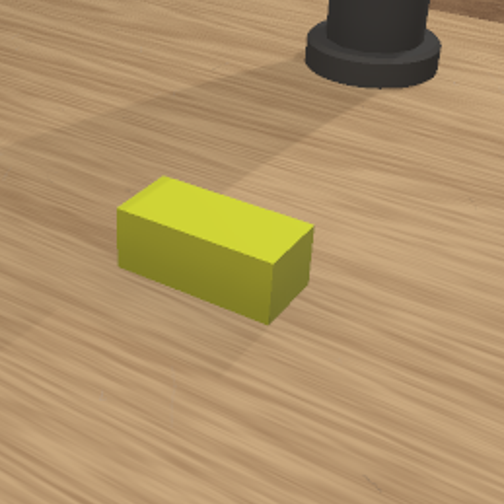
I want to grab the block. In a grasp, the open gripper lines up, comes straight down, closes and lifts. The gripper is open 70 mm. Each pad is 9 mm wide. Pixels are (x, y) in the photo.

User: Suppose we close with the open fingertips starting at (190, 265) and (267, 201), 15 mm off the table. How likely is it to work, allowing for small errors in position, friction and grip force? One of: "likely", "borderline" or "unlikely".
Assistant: borderline
